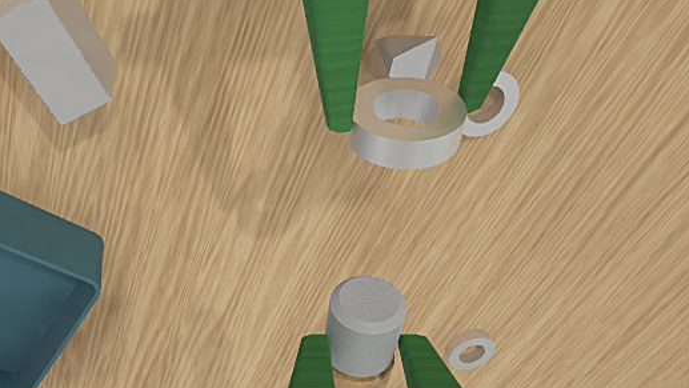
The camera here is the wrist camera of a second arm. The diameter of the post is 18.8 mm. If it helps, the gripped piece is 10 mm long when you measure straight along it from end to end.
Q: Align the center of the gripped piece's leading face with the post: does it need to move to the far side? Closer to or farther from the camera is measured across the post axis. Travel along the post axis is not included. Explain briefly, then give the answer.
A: Leading end at (401, 136), post at (369, 298)
Gap along the axis ≈ 2.8 mm
Pushed straight on, it lands at (399, 144)
Its miss has a component of 155.3 px to the far side
Scale that way ≈ 2.41 px/mm
Offset = 155.3 / 2.41 = 64.4 mm
Final answer: No

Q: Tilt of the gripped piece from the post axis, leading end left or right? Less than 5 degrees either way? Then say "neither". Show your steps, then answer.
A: Leading end at (401, 136)
10 mm back along its center line: (406, 105)
If it were straight, that would be at (408, 105)
The difference has a component of 1.5 px left
At about 3.53 px/mm, that's 1.5 / 3.53 = 0.4 mm
Its back end leans asin(0.4 / 10) = 2° that way, so its leading end points right
Final answer: neither
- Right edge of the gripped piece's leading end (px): (459, 143)
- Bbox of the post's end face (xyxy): [338, 276, 400, 322]
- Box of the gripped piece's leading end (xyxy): [345, 105, 459, 170]
